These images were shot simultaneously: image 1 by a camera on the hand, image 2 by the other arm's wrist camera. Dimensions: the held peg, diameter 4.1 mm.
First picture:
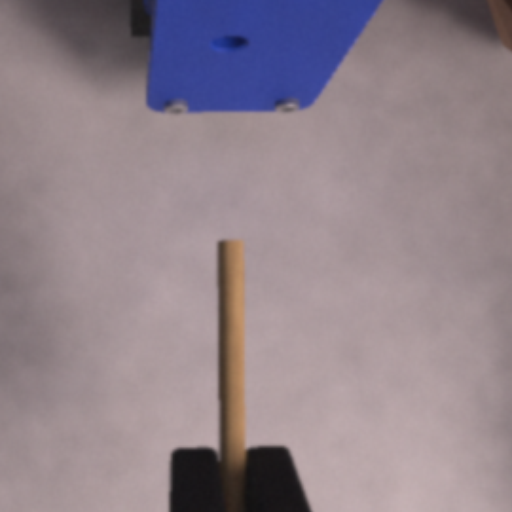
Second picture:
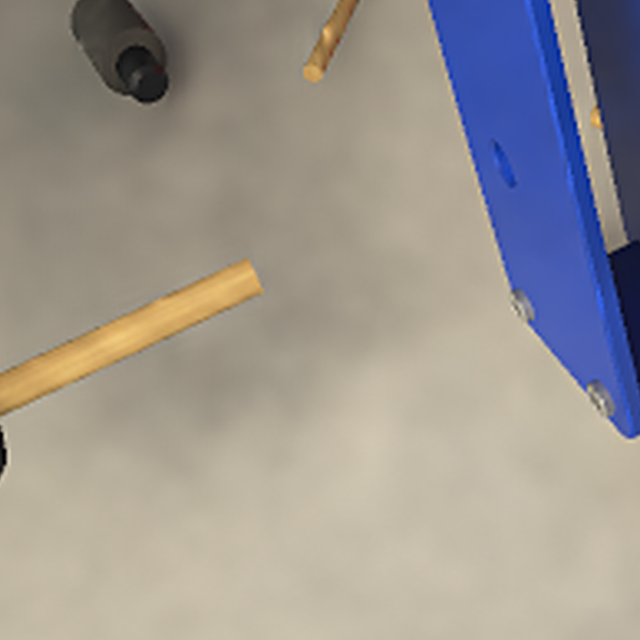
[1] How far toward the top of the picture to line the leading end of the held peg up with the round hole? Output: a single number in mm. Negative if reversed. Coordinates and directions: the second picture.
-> -0.5
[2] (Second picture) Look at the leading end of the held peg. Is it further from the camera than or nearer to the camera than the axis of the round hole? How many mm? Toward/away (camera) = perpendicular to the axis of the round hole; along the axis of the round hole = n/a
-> Nearer, 0.2 mm
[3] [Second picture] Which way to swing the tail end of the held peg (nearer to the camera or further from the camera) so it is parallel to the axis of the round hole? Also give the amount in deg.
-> 0°
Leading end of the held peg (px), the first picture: [230, 241]
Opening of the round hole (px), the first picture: [229, 44]
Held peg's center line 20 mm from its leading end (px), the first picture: [231, 371]
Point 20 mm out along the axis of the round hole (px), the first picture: [230, 176]
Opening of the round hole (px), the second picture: [502, 164]
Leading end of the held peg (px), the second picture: [255, 275]
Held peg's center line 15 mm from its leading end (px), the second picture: [130, 333]
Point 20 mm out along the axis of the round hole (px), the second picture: [340, 239]
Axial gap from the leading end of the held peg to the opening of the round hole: 30.1 mm
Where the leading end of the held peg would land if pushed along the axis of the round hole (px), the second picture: [501, 160]
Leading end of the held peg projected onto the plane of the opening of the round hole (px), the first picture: [228, 42]
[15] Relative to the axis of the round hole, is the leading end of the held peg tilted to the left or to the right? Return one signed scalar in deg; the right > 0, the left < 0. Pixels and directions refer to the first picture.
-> 0
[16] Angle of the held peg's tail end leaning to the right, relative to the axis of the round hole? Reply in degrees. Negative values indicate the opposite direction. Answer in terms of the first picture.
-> 0
